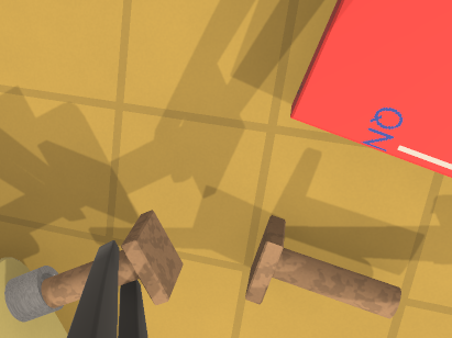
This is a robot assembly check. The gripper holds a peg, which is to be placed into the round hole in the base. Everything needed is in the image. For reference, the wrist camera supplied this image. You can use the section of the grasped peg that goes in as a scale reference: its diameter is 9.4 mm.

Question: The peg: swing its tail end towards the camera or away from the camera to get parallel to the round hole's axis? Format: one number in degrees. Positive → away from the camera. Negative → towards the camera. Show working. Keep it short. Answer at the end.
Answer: If it were straight, the peg would be seen about 56° from end-on
It's seen about 54° from end-on
Its tail end leans 56 - 54 = 2° towards the camera, so its tip points away from the camera
Final answer: 2
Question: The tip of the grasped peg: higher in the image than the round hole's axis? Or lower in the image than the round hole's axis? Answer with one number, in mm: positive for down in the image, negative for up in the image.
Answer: 1.5
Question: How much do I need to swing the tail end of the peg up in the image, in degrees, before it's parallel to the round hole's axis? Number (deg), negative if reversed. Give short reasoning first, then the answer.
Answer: Tip at (51, 293)
30 mm back along its center line: (132, 263)
If it were straight, that would be at (133, 262)
The difference has a component of 1.0 px down in the image
At about 3.52 px/mm, that's 1.0 / 3.52 = 0.3 mm
Its tail end leans asin(0.3 / 30) = 1° that way, so its tip points up in the image
Final answer: 1
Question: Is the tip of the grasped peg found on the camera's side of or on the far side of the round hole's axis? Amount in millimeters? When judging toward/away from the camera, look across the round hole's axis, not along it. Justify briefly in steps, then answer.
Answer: Tip at (51, 293), round hole at (51, 287)
Gap along the axis ≈ 2.2 mm
Pushed straight in, it lands at (45, 295)
Its miss has a component of 8.4 px towards the camera
Scale that way ≈ 1.83 px/mm
Offset = 8.4 / 1.83 = 4.6 mm
Final answer: 4.6 mm to the camera's side
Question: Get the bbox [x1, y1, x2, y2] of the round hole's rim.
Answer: [41, 272, 61, 302]
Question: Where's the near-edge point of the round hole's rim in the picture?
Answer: (43, 290)
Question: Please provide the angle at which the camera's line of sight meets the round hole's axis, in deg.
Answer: 56
